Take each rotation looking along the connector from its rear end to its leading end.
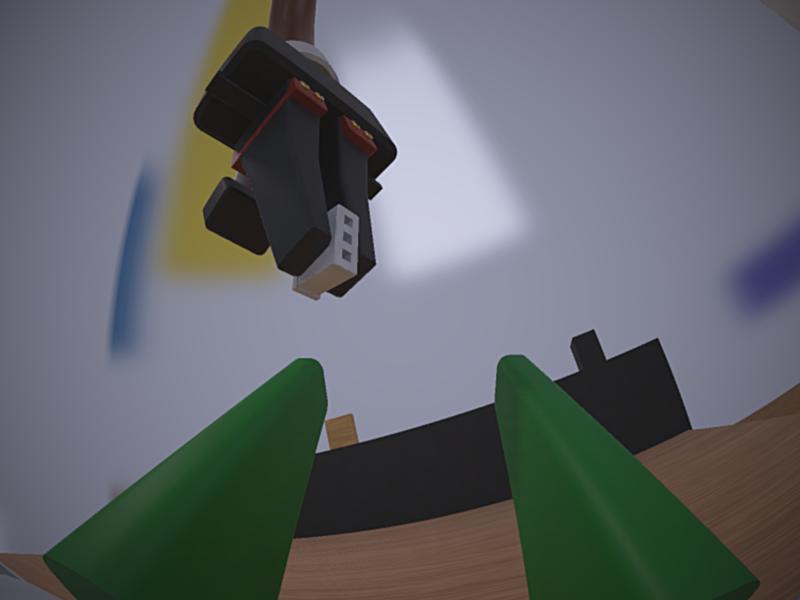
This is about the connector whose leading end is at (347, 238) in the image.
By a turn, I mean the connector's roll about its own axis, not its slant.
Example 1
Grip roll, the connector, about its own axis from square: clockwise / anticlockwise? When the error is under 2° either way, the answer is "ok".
ok
